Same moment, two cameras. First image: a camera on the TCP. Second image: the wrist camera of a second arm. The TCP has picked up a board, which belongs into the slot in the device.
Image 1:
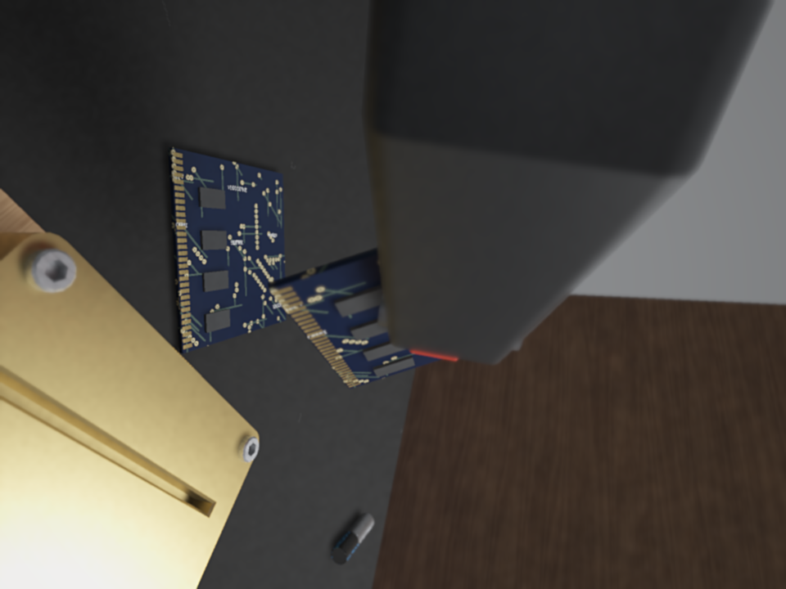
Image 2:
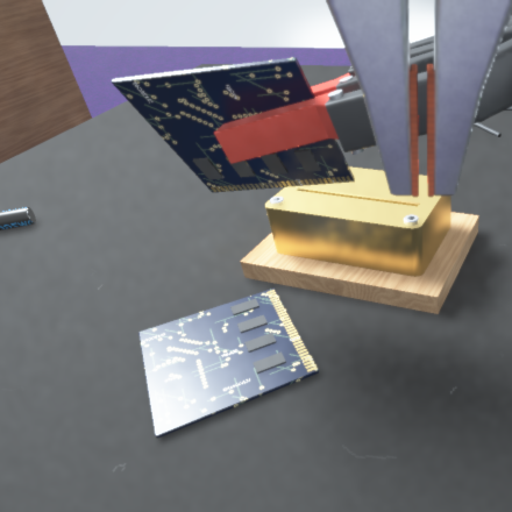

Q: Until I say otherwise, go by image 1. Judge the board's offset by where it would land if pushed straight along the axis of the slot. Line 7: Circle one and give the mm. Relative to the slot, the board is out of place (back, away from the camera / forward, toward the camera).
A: Back, away from the camera, 27.9 mm
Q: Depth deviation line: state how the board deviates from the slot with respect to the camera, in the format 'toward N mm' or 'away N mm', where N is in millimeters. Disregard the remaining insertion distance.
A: away 27.9 mm
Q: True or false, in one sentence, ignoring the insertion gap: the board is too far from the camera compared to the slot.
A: True, it is too far from the camera.
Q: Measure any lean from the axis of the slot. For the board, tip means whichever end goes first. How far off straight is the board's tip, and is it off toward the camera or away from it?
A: 12°, toward the camera
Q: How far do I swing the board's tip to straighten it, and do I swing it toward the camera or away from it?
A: 12°, away from the camera
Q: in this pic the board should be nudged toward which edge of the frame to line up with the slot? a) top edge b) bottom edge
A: b
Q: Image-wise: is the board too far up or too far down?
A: Too far up
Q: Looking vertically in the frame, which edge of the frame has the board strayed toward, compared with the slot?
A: The top edge
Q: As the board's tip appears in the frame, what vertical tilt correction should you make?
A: Tip tilted up
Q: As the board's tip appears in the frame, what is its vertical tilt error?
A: Tip tilted down
